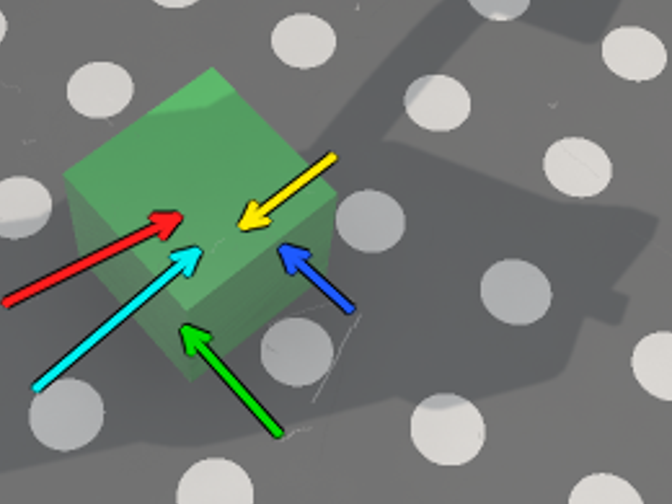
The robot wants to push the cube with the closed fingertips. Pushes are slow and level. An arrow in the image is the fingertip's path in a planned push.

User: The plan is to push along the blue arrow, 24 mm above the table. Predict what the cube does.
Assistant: It slides, and turns counterclockwise by about 20° (seen from above).
